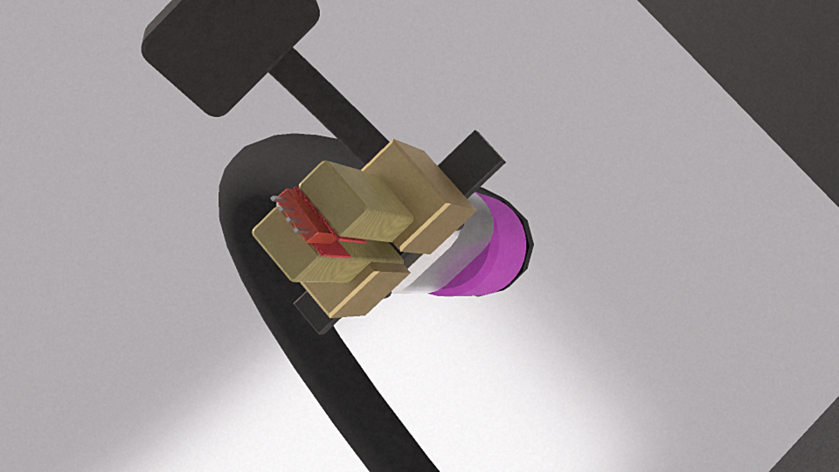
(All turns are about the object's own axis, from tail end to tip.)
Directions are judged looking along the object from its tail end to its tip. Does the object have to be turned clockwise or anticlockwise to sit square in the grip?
Clockwise
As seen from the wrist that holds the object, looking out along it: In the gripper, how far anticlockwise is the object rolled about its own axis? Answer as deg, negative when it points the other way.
5
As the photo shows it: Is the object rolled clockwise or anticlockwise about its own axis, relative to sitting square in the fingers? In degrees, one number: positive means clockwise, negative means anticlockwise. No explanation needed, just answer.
5
